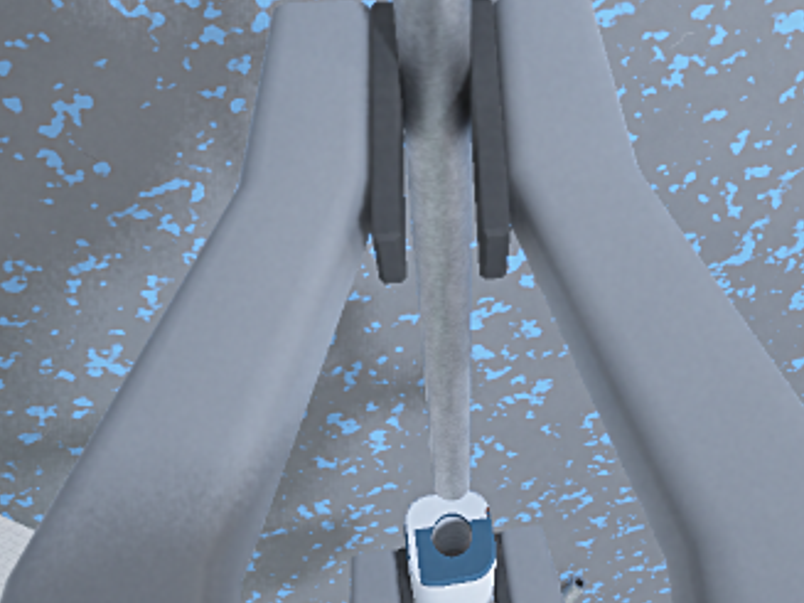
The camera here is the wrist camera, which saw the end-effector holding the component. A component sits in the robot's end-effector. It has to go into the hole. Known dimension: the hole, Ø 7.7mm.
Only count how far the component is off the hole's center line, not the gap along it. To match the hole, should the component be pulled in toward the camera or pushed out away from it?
Pulled in
